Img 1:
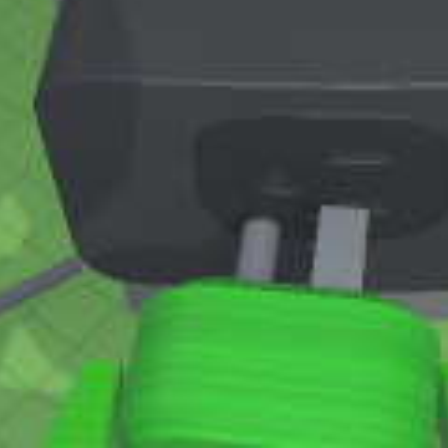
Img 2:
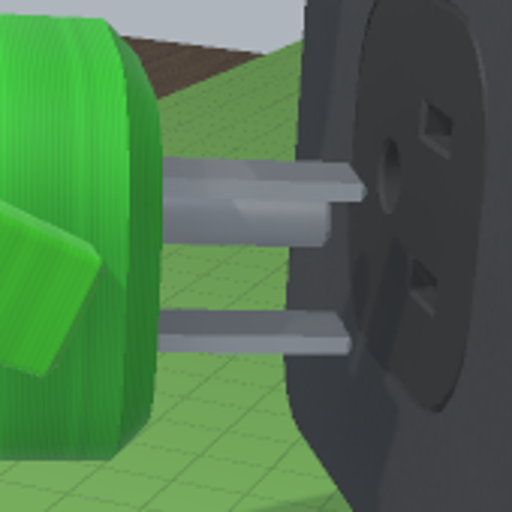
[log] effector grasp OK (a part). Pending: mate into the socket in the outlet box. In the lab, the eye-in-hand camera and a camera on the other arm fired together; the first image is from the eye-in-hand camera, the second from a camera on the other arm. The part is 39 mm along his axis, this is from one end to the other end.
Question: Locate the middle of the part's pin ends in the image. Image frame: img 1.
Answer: [305, 229]
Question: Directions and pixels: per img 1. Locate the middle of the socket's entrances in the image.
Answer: [323, 183]
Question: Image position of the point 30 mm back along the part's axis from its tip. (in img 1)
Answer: [278, 420]
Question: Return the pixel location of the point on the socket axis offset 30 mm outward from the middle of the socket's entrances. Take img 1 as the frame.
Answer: [316, 373]
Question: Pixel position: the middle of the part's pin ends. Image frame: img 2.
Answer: [339, 240]
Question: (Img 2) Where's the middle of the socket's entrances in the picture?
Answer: [409, 192]
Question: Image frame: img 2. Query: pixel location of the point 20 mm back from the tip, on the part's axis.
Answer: [99, 234]
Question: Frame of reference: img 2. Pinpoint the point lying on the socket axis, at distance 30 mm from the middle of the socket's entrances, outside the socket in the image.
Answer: [42, 188]
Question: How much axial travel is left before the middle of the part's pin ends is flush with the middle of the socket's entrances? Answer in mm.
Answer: 4.9 mm
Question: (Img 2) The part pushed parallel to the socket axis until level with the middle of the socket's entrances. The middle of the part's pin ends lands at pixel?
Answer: [396, 240]
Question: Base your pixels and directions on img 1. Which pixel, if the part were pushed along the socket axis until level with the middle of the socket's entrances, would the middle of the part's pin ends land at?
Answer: [306, 201]
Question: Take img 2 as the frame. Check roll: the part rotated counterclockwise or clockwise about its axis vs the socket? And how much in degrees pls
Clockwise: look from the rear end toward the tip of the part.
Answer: Clockwise, 1.8 deg
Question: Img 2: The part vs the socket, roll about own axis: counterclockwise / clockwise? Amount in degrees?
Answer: Clockwise, 1.8 deg
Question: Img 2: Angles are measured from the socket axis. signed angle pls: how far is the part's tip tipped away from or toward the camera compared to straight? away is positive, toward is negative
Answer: -3.9°
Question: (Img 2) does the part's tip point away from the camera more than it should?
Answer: no
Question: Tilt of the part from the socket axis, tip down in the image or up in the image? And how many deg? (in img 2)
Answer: Down, 1.1 deg
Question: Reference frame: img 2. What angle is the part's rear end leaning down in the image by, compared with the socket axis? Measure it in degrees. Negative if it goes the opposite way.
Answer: -1.1
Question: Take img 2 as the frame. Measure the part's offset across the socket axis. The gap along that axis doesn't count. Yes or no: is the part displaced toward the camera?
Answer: No
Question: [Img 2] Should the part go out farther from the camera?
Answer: No
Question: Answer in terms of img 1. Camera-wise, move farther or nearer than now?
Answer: Nearer
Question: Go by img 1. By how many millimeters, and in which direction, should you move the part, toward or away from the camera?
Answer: 4.7 mm toward the camera
